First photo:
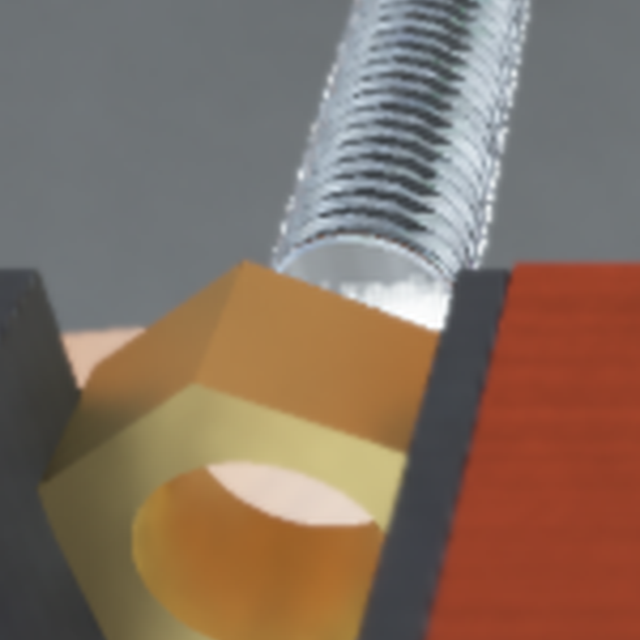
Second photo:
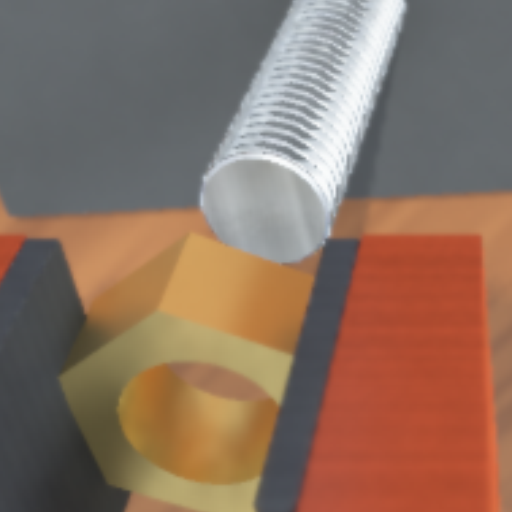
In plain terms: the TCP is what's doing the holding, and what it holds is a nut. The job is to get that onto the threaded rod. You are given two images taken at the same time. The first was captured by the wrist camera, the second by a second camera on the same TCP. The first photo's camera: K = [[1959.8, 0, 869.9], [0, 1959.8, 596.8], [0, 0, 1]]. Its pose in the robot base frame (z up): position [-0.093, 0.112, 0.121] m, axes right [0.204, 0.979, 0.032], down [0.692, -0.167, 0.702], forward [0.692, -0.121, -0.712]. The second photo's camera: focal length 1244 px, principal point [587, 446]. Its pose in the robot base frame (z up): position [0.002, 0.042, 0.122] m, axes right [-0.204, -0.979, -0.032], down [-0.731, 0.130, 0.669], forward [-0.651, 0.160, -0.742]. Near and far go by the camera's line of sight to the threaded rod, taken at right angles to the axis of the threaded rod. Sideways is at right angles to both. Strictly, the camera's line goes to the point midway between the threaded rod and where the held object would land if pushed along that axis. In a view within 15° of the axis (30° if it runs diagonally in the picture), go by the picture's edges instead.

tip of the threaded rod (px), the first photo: [364, 320]
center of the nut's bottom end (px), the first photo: [310, 434]
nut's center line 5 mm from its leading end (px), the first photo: [285, 508]
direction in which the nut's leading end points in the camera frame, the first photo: [0.00, -0.69, 0.73]
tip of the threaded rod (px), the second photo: [264, 212]
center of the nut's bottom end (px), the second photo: [232, 342]
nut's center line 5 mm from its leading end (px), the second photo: [216, 389]
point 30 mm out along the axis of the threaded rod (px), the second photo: [145, 493]
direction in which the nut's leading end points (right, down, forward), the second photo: [0.00, -0.69, 0.73]
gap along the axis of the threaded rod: 12.2 mm
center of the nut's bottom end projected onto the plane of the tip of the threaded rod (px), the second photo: [271, 245]
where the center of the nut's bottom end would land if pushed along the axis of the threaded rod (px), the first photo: [353, 271]
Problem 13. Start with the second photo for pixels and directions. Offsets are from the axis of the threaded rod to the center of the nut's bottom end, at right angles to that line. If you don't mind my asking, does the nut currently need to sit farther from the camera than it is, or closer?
closer
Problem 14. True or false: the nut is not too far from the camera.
False
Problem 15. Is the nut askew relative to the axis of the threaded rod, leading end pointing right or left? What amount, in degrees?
left, 2°
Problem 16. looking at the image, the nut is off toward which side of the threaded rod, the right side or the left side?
the right side
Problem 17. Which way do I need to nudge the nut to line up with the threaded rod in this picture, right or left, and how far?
Left, 1.3 mm
